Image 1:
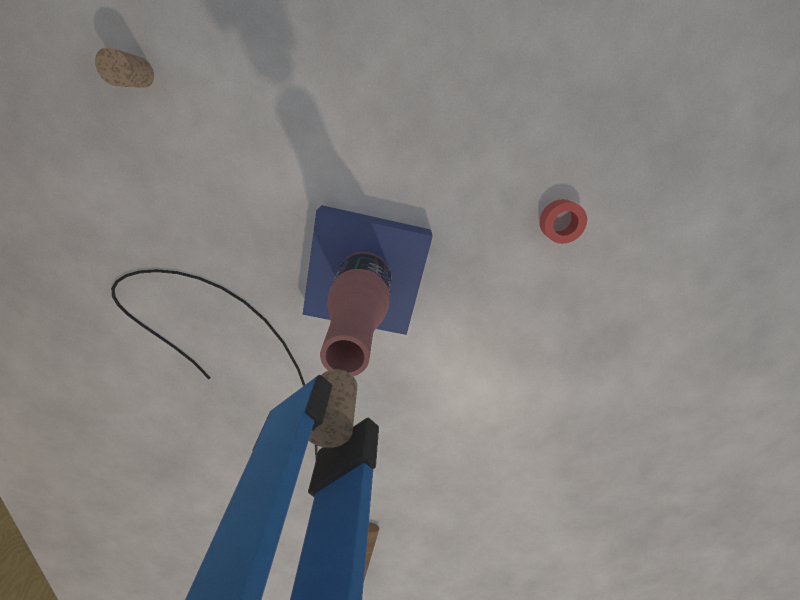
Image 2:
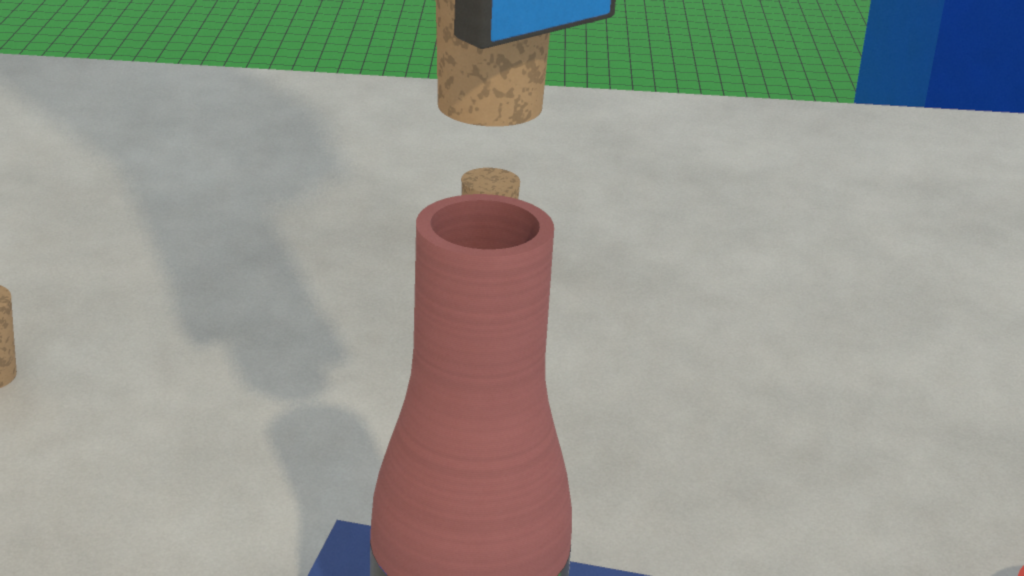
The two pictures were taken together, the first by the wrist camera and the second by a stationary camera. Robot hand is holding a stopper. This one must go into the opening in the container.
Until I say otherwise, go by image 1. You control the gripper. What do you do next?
It's lined up and straight, so push it straight in.
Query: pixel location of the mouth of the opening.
(344,356)
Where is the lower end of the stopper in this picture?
(337,385)
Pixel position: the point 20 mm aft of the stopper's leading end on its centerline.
(328,422)
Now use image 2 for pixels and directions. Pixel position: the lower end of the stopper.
(489,105)
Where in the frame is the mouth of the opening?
(485,224)
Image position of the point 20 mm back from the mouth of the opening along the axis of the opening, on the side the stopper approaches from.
(490,107)
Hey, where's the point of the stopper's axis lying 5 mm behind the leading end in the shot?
(491,75)
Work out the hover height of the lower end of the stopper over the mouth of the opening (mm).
20.2 mm
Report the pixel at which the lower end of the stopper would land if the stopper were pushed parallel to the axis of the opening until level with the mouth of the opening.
(484,224)
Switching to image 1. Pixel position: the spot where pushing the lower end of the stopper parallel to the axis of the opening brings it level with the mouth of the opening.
(344,357)
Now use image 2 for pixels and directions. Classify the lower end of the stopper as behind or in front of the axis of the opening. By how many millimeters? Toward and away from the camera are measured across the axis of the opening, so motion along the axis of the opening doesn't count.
in front, 0.1 mm
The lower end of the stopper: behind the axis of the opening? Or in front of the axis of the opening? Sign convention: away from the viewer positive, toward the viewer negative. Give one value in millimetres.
-0.1
